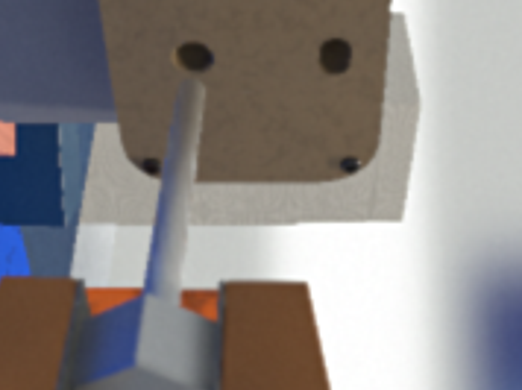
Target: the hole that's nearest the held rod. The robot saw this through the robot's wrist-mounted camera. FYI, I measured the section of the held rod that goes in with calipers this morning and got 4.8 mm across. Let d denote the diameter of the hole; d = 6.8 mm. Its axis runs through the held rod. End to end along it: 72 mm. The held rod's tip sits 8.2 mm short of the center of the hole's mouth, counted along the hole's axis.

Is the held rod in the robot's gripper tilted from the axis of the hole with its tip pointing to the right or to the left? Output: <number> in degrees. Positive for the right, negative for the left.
+2
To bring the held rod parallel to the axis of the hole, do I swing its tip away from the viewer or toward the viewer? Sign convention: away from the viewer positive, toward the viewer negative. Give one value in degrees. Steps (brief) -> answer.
Tip at (191, 90)
50 mm back along its center line: (162, 284)
If it were straight, that would be at (170, 334)
The difference has a component of 42.1 px toward the viewer
At about 4.26 px/mm, that's 42.1 / 4.26 = 9.9 mm
Its tail end leans asin(9.9 / 50) = 11° that way, so its tip points away from the viewer
Answer: -11
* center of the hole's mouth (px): (192, 58)
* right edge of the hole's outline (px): (211, 60)
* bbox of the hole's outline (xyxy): [174, 43, 211, 72]
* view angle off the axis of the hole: 39 deg
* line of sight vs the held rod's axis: 30 deg
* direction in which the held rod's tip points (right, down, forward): [-0.03, -0.42, 0.91]
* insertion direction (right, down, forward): [-0.03, -0.59, 0.81]
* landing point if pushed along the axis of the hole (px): (194, 60)
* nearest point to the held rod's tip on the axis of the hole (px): (189, 88)
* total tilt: 12 deg
